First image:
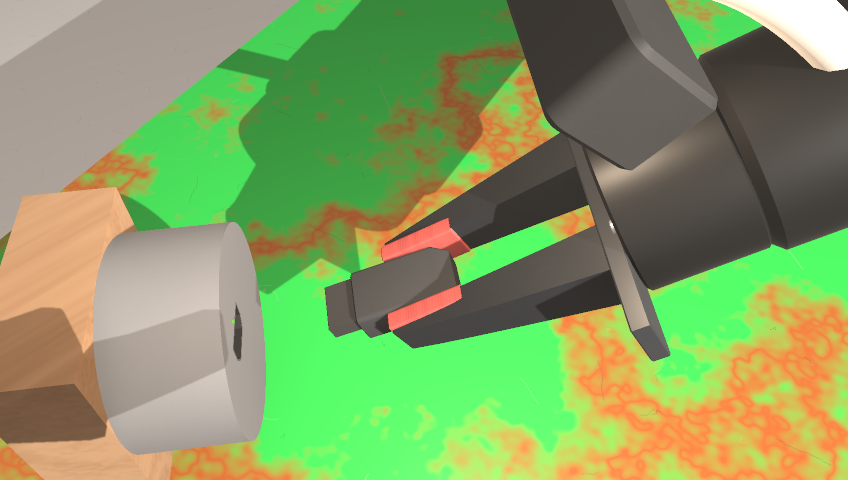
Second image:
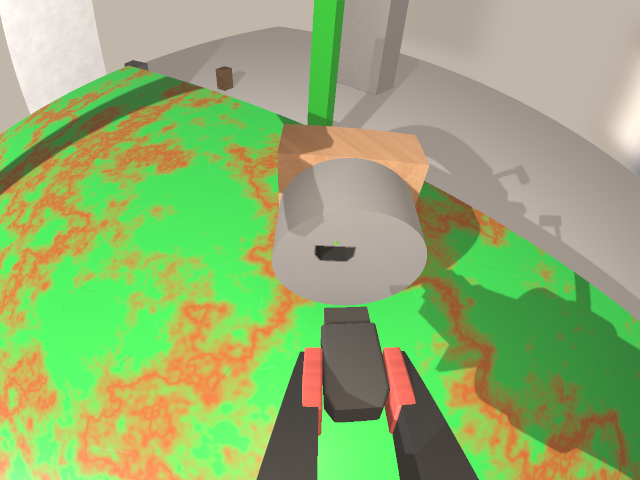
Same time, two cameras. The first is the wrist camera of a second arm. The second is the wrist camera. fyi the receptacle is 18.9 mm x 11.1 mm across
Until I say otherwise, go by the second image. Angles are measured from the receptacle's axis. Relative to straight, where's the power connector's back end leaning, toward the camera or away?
It's leaning toward the camera.
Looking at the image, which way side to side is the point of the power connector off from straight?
Left
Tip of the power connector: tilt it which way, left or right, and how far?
3.8° to the right
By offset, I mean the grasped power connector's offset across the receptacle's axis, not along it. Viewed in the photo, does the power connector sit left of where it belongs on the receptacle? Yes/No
No
